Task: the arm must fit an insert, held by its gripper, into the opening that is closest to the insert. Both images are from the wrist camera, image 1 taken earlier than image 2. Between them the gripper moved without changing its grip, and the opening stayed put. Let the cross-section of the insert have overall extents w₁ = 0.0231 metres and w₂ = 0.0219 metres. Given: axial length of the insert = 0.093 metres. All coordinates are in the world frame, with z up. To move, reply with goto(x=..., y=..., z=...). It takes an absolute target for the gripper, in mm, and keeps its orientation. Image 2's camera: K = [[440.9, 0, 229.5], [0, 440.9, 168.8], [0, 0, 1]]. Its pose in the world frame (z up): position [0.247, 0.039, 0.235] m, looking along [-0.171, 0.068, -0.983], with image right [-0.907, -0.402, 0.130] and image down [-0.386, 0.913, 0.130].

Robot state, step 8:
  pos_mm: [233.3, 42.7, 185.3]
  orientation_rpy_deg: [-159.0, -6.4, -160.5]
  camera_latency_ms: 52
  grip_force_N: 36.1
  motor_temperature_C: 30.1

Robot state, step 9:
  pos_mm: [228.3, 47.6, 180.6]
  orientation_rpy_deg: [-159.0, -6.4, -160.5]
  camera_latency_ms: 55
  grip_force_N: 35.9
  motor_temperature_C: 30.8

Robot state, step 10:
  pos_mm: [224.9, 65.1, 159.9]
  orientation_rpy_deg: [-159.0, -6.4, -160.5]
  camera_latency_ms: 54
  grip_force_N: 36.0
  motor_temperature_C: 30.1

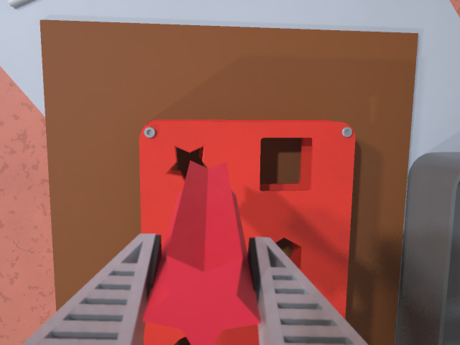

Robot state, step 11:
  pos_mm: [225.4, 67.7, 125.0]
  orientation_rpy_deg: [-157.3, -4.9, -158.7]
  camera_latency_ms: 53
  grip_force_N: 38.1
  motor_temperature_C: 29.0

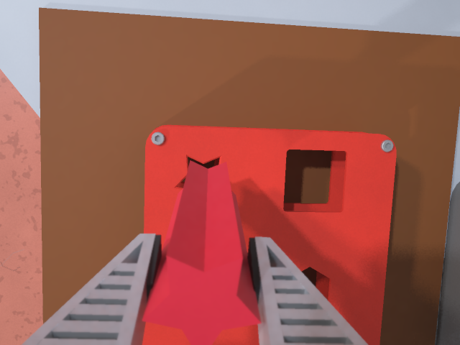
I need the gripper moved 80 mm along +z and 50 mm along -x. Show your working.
Now at [225.4, 67.7, 125.0]
Move by [-50.0, 0.0, 80.0]
x: 225.4 - 50.0 = 175.4
y: 67.7 + 0.0 = 67.7
z: 125.0 + 80.0 = 205.0
So: goto(x=175.4, y=67.7, z=205.0)
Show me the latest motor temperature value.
29.0 C
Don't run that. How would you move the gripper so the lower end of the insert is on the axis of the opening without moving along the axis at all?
goto(x=224.7, y=69.0, z=125.0)
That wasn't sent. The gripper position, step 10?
[224.9, 65.1, 159.9]
